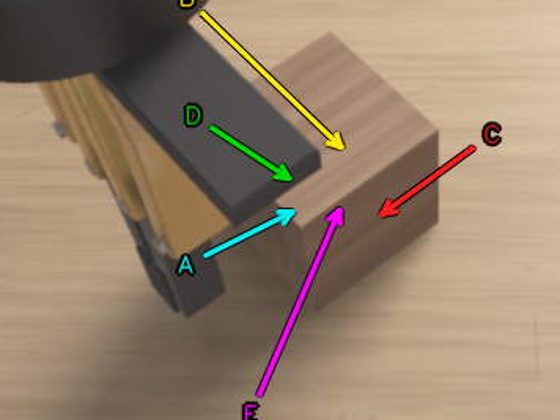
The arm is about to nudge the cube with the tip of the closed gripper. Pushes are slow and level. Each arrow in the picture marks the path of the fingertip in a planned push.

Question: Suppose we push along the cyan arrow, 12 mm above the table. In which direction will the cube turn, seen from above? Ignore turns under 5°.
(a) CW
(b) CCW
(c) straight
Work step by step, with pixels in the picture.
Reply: The push goes from (205, 255) to (292, 212).
In the picture, it goes mostly right.
The center of mass is at (323, 172). Projected to the push's height, it's at (327, 195).
The push's line passes through the center of mass.
Pushing right, through the center of mass, slides it with almost no turn.
Answer: c
